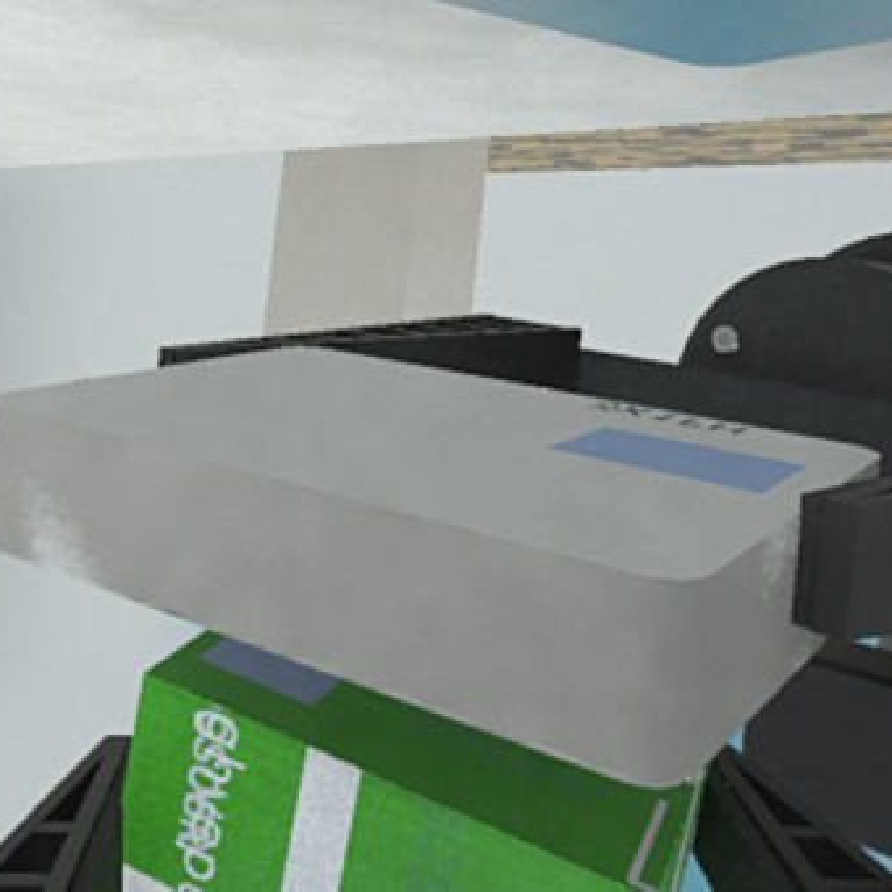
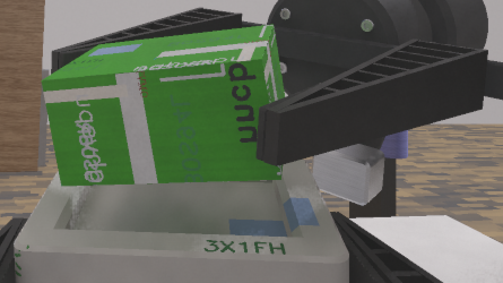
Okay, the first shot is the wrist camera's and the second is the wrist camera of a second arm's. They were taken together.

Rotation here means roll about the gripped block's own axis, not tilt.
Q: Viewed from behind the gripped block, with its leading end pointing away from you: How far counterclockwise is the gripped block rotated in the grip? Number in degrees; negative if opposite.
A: +25
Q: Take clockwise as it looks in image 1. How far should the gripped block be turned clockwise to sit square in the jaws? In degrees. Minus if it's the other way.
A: -25
